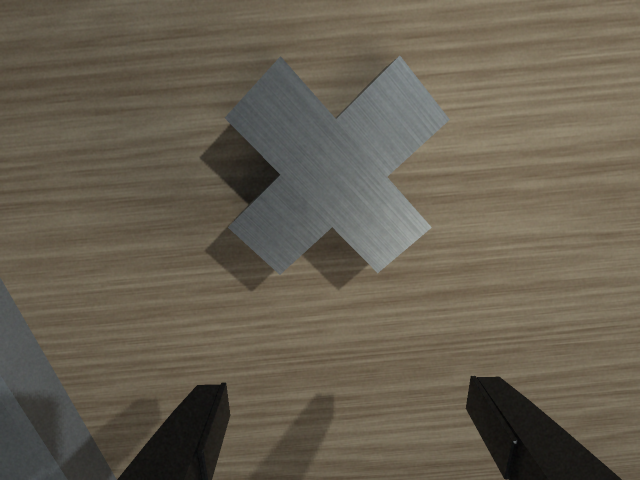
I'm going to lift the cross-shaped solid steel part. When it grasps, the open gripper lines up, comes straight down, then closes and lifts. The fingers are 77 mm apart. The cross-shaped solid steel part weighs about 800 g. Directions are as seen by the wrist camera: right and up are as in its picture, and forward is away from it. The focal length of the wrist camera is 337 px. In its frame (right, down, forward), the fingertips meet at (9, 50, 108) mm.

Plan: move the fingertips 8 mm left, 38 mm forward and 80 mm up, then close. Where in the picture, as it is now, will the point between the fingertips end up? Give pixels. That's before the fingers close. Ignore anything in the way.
(322, 170)

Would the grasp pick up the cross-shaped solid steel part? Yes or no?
Yes
